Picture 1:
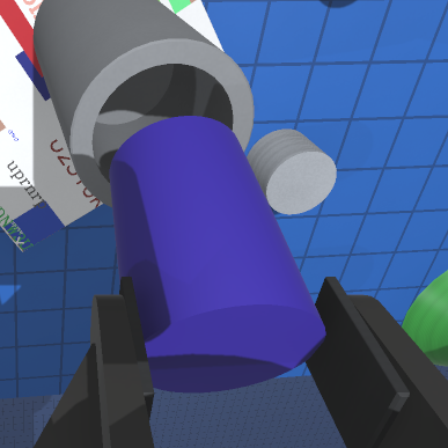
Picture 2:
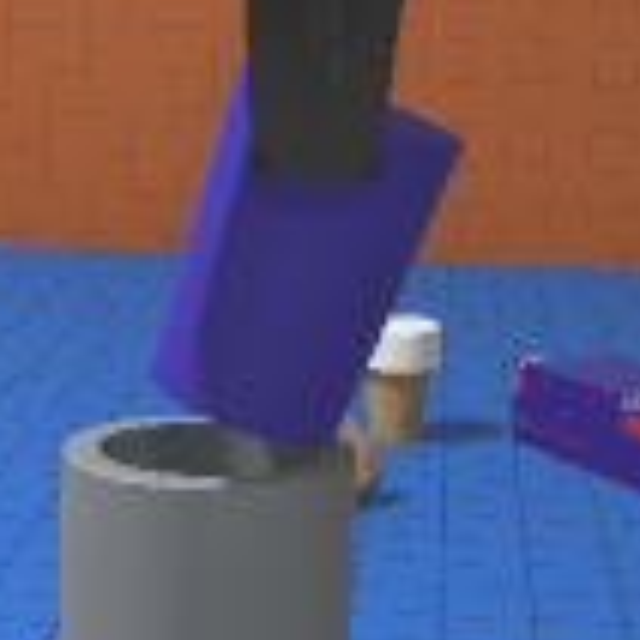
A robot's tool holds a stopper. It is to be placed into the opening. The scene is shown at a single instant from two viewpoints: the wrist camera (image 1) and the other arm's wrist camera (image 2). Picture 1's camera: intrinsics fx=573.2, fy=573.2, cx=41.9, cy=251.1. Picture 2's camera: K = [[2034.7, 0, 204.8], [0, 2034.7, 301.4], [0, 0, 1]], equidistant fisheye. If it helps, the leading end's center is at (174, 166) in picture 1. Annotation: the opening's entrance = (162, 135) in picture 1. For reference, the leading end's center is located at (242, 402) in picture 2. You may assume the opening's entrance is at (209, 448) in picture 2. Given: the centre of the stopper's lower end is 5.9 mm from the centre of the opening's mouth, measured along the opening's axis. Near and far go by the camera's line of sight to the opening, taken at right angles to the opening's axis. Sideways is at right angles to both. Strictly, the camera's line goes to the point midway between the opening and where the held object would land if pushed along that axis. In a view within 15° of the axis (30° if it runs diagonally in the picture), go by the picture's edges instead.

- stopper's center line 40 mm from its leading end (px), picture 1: (224, 353)
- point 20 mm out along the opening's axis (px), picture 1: (195, 183)
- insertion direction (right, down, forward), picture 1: [-0.11, -0.57, 0.81]
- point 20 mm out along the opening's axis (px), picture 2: (213, 291)
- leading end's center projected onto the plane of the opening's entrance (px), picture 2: (241, 447)
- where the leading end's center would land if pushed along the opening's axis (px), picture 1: (165, 153)
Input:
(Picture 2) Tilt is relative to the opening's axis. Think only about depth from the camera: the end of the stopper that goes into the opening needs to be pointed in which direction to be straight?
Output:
Toward the camera
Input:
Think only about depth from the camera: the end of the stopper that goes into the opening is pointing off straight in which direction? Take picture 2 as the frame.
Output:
Away from the camera
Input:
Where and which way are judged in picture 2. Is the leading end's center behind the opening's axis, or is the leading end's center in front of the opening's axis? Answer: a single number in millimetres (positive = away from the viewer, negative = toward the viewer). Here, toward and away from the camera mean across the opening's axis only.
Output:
0.7
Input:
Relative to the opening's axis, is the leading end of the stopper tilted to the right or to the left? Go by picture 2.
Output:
left
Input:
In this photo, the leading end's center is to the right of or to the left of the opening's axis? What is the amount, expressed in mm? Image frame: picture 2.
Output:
right, 4.0 mm
